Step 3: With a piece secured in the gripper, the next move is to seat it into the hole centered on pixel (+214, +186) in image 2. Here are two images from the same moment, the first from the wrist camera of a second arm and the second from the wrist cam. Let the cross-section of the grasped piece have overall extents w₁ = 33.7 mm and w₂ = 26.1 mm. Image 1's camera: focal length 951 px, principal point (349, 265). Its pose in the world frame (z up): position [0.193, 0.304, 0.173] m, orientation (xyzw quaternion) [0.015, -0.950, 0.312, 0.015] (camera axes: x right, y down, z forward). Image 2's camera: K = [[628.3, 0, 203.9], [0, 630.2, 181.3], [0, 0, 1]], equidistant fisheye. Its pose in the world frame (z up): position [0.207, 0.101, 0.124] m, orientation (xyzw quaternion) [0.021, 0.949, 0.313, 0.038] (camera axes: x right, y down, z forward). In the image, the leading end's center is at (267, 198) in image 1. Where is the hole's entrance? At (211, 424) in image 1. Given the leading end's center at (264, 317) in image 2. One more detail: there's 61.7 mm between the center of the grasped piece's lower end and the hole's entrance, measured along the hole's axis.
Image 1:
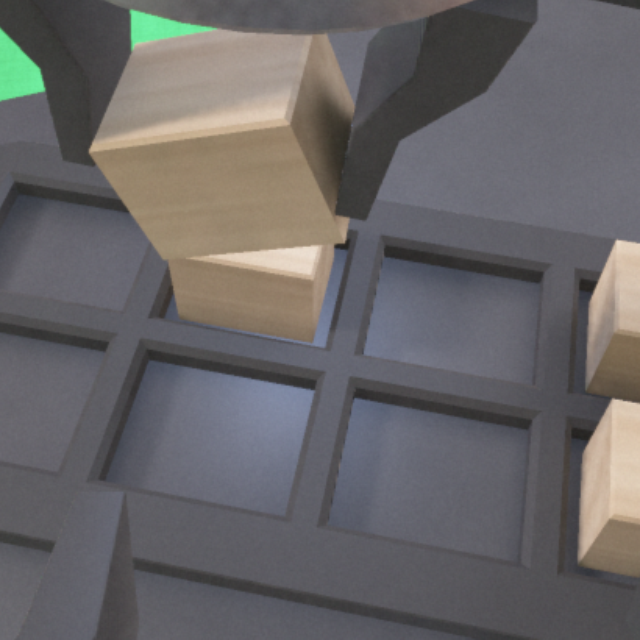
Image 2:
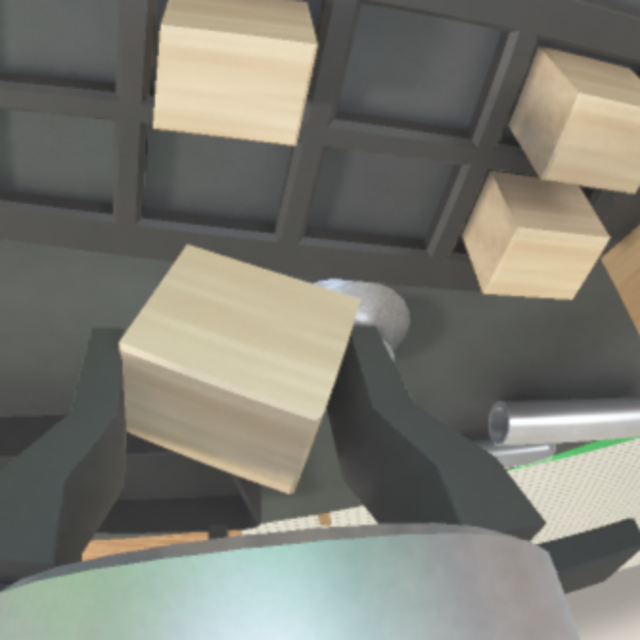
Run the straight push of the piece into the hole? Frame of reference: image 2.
No. Tilt the piece's back end 19° right and 3° away from the camera, pivoting on its leading end. Roll it 3° clockwise, as seen from its back end. Shift the piece 12.7 mm left and 14.8 mm away from the camera. Then push it straight in.
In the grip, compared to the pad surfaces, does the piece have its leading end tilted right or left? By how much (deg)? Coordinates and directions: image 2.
right, 26°
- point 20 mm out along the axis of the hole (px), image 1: (203, 380)
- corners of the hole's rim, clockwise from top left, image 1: (145, 345), (317, 376), (284, 513), (96, 476)
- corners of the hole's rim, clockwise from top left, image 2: (146, 127), (296, 146), (275, 237), (140, 221)
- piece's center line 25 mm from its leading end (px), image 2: (217, 414)
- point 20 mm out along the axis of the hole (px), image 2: (210, 232)
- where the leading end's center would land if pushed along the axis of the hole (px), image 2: (261, 143)
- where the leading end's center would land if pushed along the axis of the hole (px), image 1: (276, 371)
